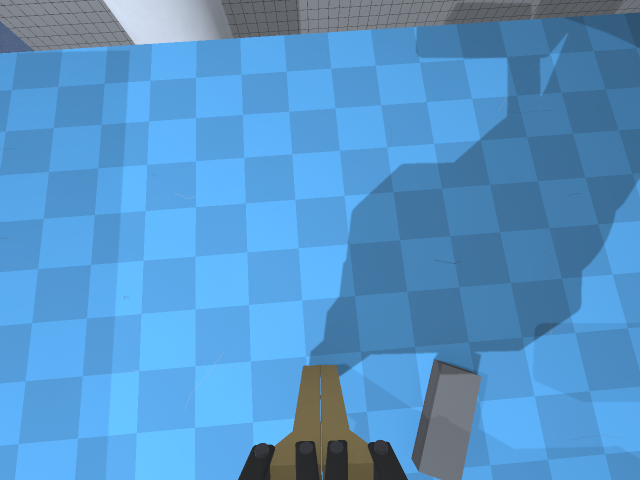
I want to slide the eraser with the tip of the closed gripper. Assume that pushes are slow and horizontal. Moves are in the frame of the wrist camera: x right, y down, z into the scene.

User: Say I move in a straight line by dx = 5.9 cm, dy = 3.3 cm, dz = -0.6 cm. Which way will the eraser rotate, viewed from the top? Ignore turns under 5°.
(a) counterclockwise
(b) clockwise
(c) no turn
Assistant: a

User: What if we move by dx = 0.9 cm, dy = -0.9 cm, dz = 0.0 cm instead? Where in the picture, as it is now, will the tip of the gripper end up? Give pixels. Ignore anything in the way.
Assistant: (336, 356)

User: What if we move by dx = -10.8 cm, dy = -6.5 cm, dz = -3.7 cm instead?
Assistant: (44, 253)

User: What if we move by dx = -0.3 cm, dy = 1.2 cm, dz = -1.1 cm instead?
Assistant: (312, 410)
